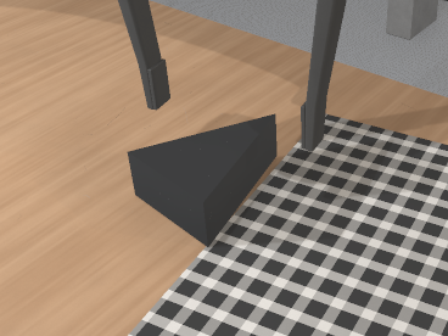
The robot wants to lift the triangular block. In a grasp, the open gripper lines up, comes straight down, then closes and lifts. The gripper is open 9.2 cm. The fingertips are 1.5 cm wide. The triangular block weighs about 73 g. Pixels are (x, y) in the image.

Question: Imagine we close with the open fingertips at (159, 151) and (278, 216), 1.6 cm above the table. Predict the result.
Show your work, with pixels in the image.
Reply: Way in: clear.
The fingers overlap it by 1.5 cm from their tips.
Width at the pads: 4.8 cm
Once gripped, the pads press on it about 20° from head-on.
Weight: about 73 g
Center of mass: (206, 175), 0.2 cm horizontally from the middle of where it's gripped
The pads can hold that.
Answer: It's held firmly, and lifts cleanly.
